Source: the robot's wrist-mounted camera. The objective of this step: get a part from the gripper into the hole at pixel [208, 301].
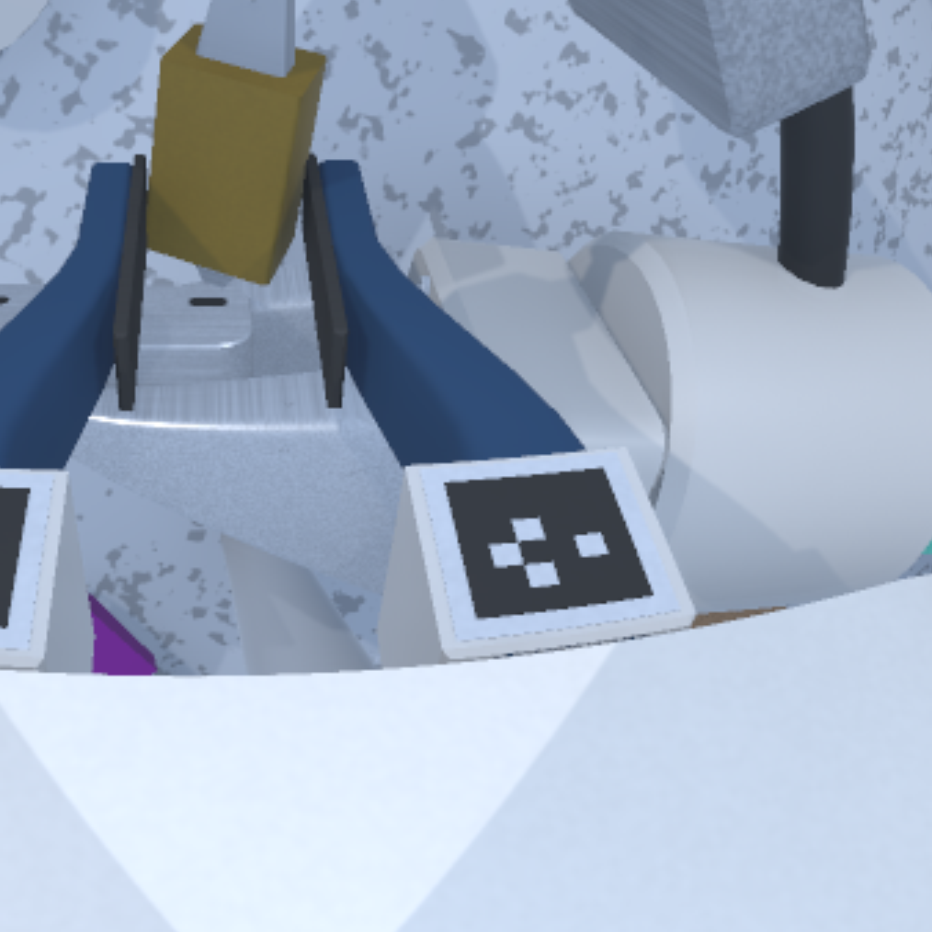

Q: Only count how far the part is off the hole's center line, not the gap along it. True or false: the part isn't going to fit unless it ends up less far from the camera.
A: False
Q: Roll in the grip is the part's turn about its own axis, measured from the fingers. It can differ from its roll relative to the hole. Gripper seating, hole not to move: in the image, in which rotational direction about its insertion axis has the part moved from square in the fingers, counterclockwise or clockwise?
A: Clockwise
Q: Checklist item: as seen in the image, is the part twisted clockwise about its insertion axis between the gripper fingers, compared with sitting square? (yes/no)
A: Yes
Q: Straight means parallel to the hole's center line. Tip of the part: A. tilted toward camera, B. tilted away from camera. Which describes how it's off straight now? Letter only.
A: B
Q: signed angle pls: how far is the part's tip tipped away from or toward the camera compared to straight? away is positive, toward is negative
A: +8.1°
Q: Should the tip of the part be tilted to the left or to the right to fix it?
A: The tip should be tilted to the right.
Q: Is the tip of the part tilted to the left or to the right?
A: The tip is tilted to the left.
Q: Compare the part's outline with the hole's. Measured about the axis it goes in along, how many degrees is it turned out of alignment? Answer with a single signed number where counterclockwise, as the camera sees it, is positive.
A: -20.4 degrees
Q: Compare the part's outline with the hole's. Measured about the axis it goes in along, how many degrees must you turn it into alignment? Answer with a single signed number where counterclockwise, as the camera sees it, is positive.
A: +20.4 degrees
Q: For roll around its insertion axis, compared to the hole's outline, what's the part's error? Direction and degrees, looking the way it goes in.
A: Clockwise 20.4°
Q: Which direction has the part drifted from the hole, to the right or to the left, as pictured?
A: It has drifted to the right.
